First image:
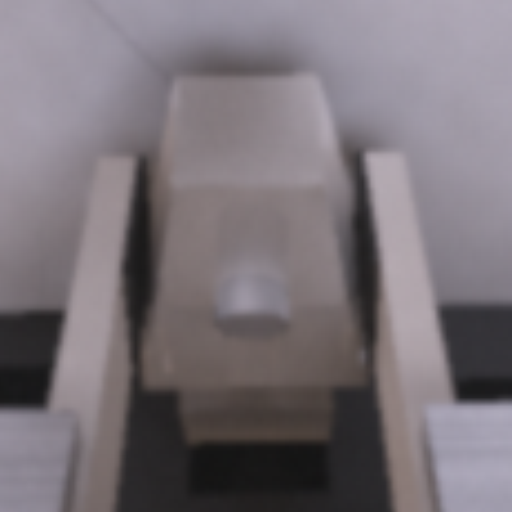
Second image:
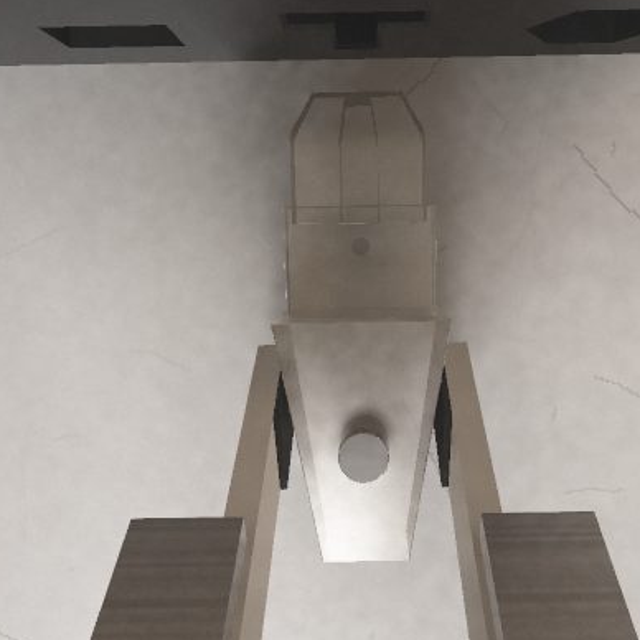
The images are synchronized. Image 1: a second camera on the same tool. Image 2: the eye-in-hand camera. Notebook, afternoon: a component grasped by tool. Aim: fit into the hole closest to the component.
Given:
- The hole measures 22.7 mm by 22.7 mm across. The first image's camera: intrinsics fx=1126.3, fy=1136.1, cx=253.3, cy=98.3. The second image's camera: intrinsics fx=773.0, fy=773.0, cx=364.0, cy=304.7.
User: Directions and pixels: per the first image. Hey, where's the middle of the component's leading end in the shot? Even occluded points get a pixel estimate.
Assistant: (257, 385)
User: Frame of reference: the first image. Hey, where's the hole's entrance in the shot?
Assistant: (258, 421)
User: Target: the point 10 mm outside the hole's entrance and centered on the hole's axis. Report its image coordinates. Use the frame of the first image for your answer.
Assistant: (257, 403)
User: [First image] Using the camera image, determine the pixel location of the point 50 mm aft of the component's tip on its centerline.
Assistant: (252, 257)
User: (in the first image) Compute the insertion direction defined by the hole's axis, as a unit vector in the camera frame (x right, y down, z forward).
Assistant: [0.01, 0.54, 0.84]
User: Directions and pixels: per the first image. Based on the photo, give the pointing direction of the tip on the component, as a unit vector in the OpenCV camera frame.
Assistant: [0.02, 0.54, 0.84]
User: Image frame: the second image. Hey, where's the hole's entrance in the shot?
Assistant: (355, 32)
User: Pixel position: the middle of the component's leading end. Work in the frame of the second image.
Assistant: (357, 99)
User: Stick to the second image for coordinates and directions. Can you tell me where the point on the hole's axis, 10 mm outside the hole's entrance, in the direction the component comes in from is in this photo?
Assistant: (357, 91)
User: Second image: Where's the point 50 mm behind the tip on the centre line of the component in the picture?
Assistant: (362, 379)
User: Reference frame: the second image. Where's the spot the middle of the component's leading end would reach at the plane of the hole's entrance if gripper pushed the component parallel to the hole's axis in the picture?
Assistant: (356, 36)
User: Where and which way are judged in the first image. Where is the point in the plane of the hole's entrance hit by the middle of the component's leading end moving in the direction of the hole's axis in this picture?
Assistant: (258, 406)
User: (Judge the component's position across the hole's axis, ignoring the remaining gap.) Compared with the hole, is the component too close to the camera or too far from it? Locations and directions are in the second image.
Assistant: Too far
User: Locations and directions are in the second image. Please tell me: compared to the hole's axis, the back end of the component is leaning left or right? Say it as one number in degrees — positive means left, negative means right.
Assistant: 0
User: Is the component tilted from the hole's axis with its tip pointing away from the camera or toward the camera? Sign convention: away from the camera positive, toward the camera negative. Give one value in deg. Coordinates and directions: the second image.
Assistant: 0
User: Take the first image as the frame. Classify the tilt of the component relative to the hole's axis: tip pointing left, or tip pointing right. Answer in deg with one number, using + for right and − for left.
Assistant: 0
